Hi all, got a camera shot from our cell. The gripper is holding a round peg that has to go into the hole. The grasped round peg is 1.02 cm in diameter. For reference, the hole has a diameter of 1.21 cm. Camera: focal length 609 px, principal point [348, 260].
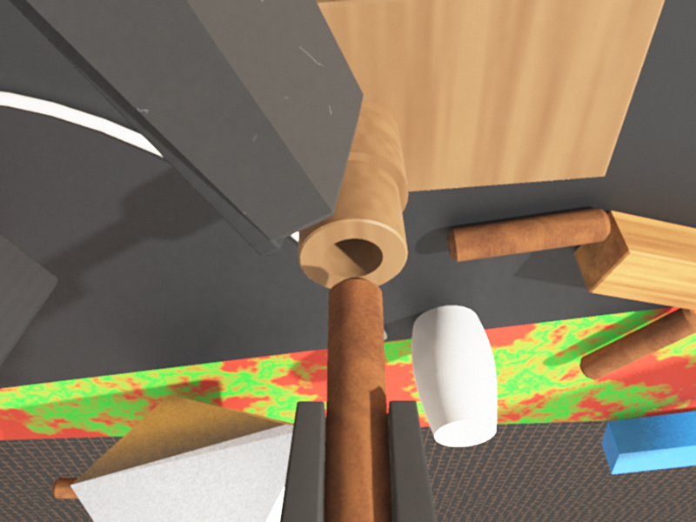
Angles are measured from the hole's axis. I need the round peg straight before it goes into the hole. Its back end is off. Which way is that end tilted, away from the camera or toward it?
Away from the camera.
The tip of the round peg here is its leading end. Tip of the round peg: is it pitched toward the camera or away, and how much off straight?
Toward, 2°
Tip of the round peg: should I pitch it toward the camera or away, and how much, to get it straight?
Away, 2°
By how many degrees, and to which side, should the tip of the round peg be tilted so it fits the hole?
3° to the left
